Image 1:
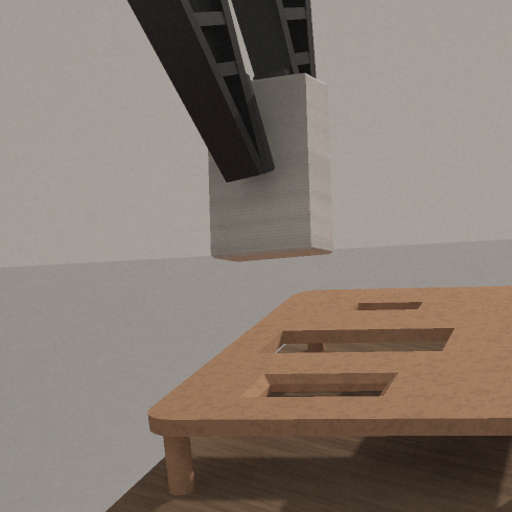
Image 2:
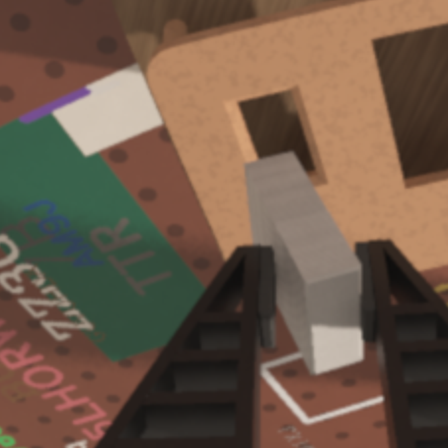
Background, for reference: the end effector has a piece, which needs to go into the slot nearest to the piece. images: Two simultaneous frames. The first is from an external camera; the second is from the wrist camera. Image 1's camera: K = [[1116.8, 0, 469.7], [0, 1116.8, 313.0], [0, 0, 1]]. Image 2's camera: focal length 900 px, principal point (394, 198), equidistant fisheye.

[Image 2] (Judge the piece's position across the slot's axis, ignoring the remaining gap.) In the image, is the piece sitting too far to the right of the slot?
No

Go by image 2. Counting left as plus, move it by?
-2.0 mm

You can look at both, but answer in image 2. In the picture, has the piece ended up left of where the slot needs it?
Yes

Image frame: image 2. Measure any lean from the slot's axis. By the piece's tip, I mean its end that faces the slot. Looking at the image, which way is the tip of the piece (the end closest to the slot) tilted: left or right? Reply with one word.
left

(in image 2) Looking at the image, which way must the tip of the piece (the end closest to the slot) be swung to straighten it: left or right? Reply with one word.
right

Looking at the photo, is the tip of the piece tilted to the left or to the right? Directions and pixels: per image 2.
To the left.

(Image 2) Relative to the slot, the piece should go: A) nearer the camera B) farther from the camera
B

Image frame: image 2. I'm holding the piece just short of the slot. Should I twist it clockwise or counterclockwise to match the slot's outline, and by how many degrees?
Counterclockwise, 12 degrees.

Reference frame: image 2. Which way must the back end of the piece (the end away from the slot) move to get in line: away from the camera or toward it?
Away from the camera
